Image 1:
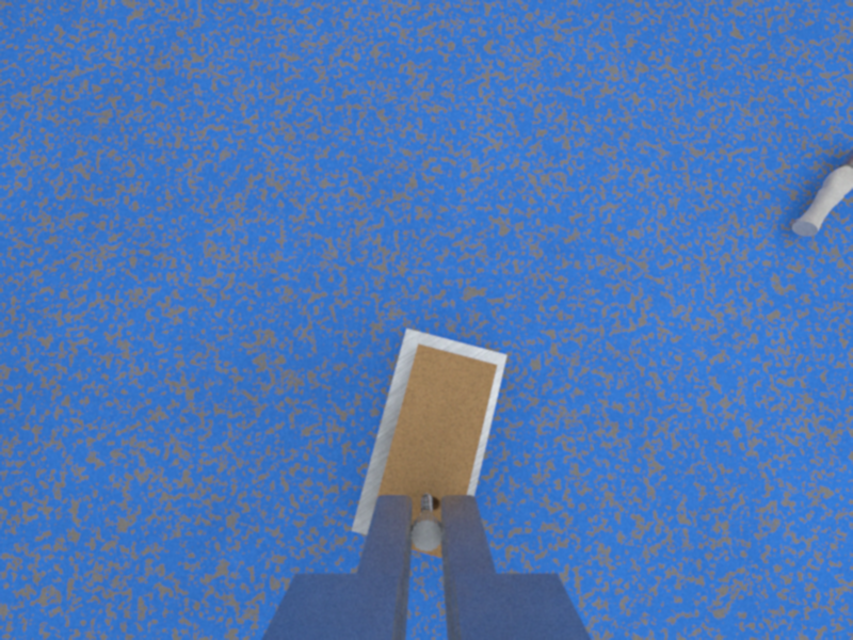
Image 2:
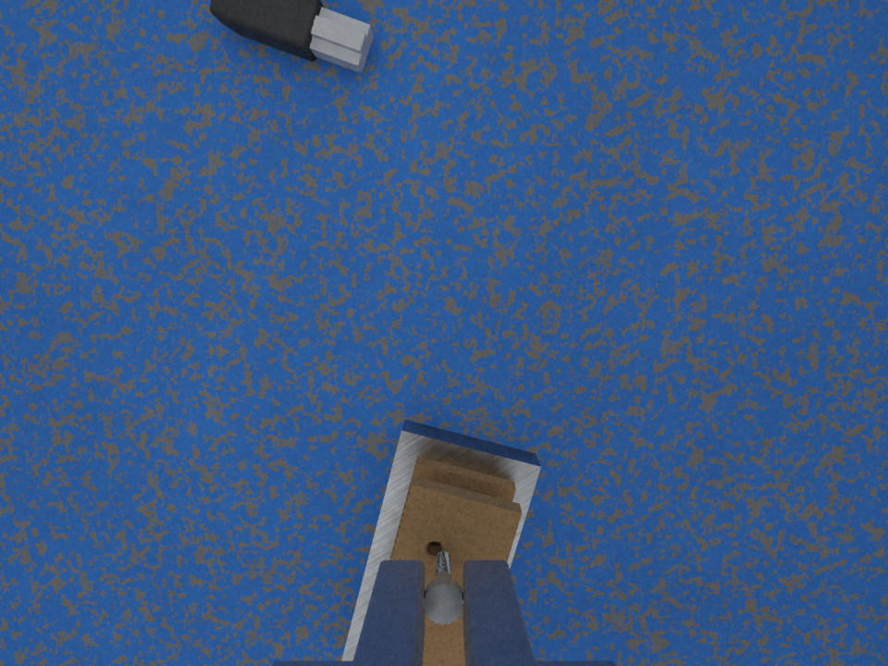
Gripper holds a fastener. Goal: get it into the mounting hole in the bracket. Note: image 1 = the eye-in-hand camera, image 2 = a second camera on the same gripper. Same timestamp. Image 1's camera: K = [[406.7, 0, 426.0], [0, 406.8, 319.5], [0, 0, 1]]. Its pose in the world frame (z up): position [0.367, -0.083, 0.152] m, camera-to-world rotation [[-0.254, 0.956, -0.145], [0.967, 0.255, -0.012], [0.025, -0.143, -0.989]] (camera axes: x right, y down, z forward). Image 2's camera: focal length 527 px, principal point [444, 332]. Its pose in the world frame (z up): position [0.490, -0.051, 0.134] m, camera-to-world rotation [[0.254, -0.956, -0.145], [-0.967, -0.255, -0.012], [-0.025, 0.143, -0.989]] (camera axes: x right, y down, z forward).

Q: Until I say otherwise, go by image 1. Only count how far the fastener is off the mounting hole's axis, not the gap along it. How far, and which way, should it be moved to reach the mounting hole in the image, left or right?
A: 2.3 mm right

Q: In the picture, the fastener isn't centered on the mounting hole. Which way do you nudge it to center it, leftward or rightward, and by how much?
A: Rightward, 2.3 mm

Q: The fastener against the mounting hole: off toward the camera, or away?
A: toward the camera

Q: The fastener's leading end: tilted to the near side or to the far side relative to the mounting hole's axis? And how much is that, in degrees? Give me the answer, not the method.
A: near side, 8°

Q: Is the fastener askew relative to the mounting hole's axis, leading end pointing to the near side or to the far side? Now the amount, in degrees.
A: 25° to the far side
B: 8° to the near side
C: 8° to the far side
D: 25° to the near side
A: B

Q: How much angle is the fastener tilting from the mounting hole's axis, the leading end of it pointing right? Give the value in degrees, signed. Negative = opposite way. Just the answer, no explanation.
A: 2

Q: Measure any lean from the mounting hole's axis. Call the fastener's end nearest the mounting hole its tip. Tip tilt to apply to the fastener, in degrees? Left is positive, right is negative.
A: +2°
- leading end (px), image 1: [426, 498]
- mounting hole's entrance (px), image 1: [433, 504]
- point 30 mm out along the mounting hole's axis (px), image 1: [438, 535]
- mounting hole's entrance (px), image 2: [434, 549]
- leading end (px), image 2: [443, 557]
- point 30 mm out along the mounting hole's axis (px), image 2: [428, 623]
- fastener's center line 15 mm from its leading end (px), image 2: [443, 582]
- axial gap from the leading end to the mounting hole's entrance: 0.4 mm
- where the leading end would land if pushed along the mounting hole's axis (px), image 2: [443, 556]
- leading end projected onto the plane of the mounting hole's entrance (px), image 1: [426, 498]

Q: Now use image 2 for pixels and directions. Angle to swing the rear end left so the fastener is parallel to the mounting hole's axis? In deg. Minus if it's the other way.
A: 1
